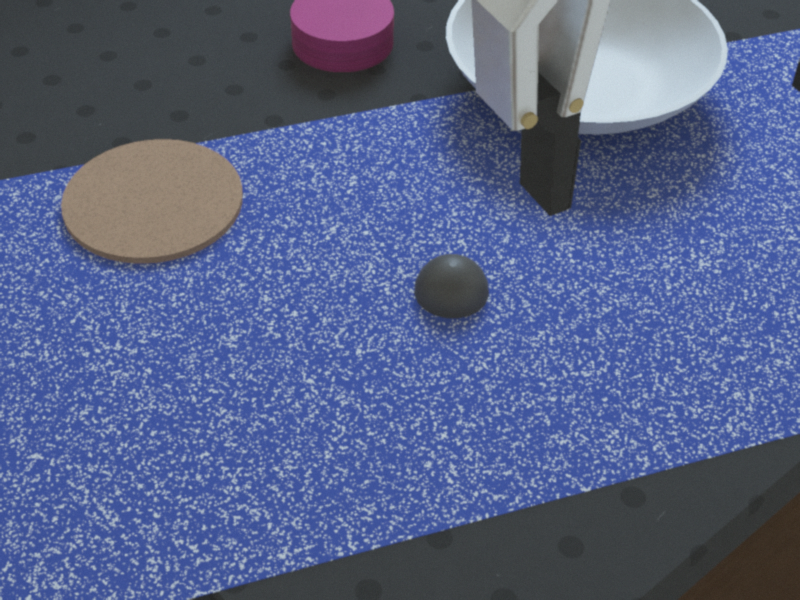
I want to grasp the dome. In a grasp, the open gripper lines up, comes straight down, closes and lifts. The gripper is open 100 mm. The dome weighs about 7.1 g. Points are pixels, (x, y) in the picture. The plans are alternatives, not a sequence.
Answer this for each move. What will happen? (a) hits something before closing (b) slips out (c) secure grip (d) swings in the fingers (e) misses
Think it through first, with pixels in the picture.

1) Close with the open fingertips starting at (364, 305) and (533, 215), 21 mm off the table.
Way in: clear.
Between the pads: nothing. They close 4 mm short of it.
Answer: e

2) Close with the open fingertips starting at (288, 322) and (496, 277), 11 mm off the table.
Way in: clear.
The fingers overlap it by 7 mm from their tips.
They meet a corner or a slope.
That's too steep for friction to hold.
Answer: b
